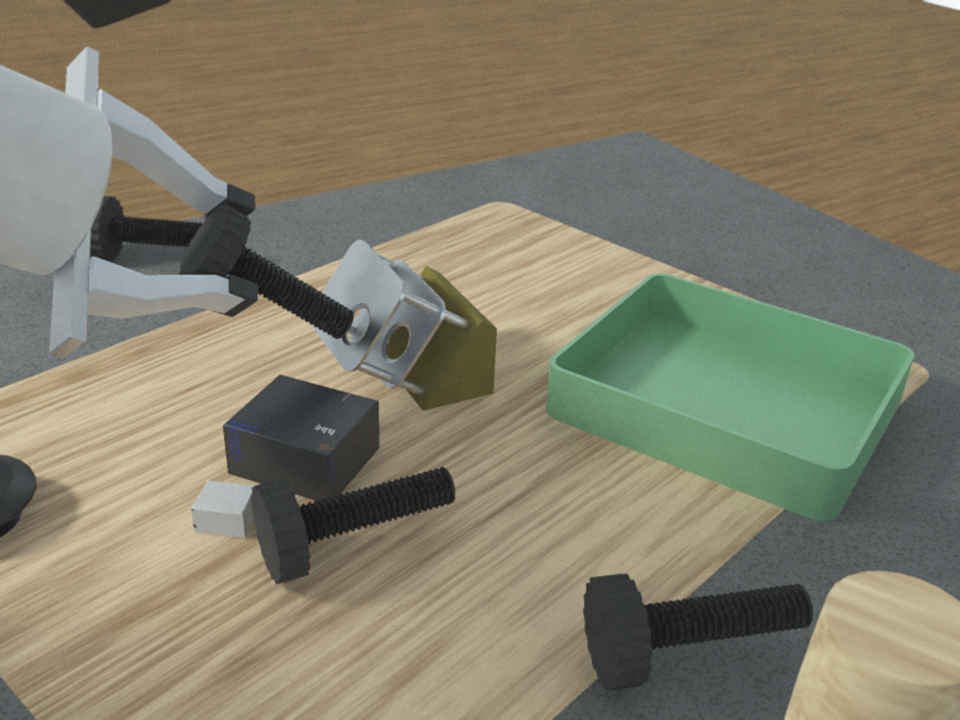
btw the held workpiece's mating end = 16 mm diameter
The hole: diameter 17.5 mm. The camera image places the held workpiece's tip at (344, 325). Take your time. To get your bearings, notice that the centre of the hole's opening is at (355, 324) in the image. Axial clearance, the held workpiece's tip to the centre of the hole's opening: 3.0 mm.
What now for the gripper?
Tilt the held workpiece's rear end 6.5° down in the image and 8.3° toward the camera, pivoting on its leading end. Move the held workpiece 0.0025 m up in the image and 0.0037 m toward the camera. Then push it straight in.

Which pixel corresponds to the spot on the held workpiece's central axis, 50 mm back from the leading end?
(255, 272)

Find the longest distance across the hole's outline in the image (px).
37 px

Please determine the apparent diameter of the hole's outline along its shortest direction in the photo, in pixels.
20 px

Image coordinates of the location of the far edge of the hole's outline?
(346, 320)

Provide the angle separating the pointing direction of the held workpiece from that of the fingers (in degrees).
17.2°

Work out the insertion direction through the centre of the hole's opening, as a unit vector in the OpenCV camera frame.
[0.70, 0.32, 0.63]

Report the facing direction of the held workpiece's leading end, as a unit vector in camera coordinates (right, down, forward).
[0.73, 0.45, 0.51]

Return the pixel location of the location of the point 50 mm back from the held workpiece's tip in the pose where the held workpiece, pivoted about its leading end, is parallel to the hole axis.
(254, 286)

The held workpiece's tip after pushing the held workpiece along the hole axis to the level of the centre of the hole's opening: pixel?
(349, 327)
